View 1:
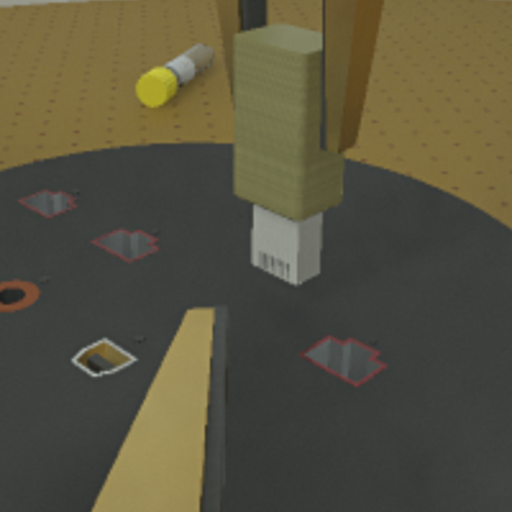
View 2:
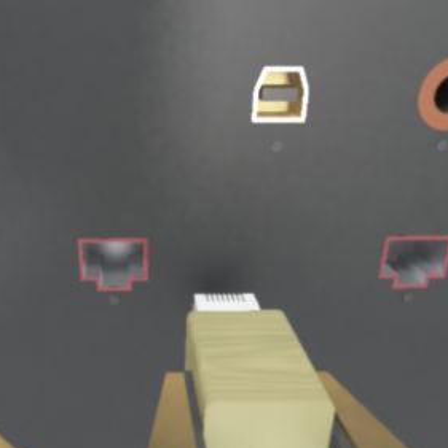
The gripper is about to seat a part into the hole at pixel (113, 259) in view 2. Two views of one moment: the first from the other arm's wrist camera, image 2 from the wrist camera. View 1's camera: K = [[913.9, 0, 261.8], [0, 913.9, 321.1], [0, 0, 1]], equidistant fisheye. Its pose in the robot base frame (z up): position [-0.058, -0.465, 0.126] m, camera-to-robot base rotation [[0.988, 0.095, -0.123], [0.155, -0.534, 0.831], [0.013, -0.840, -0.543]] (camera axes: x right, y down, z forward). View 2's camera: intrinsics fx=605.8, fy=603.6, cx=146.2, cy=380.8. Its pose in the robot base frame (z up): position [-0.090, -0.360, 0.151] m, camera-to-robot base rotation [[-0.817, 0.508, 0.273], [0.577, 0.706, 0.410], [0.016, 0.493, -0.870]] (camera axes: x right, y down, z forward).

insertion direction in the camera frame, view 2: [-0.02, -0.49, 0.87]
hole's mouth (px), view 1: [342, 360]
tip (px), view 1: [285, 269]
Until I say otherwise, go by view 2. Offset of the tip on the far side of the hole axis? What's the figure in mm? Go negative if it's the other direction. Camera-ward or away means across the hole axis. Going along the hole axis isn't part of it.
11.2
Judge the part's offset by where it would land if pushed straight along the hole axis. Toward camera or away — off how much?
11.2 mm away from the camera.
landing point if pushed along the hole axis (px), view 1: [284, 298]
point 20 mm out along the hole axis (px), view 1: [349, 262]
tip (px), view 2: [222, 309]
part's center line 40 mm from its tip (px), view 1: [291, 71]
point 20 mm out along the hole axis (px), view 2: [109, 296]
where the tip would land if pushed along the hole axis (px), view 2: [218, 297]
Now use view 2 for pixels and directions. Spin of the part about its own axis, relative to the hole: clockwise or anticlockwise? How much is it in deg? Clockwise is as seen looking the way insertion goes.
clockwise, 0.3 degrees
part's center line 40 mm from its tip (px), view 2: [258, 418]
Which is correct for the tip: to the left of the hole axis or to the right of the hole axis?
right
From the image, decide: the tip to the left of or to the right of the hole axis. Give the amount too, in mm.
right, 20.5 mm
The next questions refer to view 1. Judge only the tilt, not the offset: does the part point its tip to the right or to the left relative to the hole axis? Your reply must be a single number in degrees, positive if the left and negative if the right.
-0.1
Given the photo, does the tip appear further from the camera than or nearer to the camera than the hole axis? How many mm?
further, 20.4 mm
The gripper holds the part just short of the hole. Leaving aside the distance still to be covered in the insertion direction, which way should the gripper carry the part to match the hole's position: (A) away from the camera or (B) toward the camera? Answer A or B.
B
